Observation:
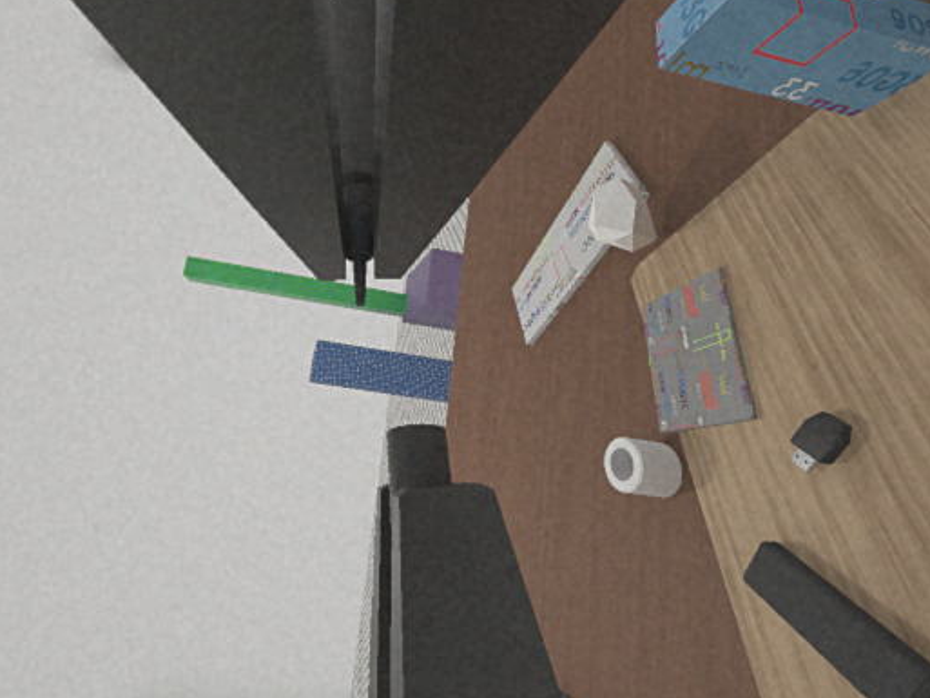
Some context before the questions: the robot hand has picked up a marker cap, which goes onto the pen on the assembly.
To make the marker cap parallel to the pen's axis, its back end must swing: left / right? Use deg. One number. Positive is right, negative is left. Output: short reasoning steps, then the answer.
Leading end at (415, 430)
10 mm back along its center line: (420, 487)
If it were straight, that would be at (419, 487)
The difference has a component of 1.0 px right
At about 5.66 px/mm, that's 1.0 / 5.66 = 0.2 mm
Its back end leans asin(0.2 / 10) = 1° that way, so its leading end points left
Final answer: -1
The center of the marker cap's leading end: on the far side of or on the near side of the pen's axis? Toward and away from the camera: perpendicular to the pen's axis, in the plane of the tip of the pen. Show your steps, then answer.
Leading end at (415, 430), pen at (360, 304)
Gap along the axis ≈ 24.2 mm
Pushed straight on, it lands at (408, 308)
Its miss has a component of 5.6 px to the far side
Scale that way ≈ 1.71 px/mm
Offset = 5.6 / 1.71 = 3.3 mm
Final answer: Far side
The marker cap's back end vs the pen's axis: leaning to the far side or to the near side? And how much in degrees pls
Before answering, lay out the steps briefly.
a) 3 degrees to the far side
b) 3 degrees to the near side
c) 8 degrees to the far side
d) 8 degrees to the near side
If it were straight, the marker cap would be seen about 86° from end-on
It's seen about 78° from end-on
Its back end leans 86 - 78 = 8° to the near side, so its leading end points to the far side
Final answer: d
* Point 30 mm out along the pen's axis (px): (364, 464)
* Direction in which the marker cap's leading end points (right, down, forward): [-0.03, -0.90, 0.44]
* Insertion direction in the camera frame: [-0.02, -0.95, 0.31]
